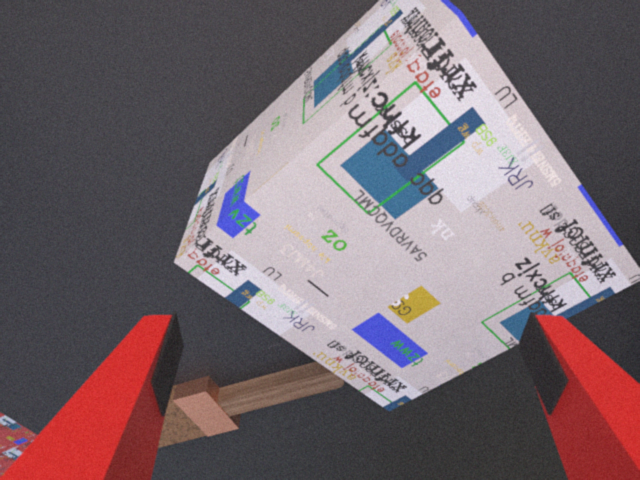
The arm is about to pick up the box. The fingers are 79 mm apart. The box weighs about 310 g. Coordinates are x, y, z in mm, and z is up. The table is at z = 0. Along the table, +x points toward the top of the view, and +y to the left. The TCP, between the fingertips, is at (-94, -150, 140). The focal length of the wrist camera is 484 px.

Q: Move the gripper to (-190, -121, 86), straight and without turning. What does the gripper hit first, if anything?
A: Nothing

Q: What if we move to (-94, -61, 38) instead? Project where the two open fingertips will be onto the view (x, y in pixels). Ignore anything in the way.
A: (9, 140) and (210, 141)

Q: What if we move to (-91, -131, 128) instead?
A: (112, 283) and (435, 284)

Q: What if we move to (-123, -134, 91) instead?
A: (178, 280) and (407, 280)

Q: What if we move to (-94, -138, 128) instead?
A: (144, 293) and (460, 293)
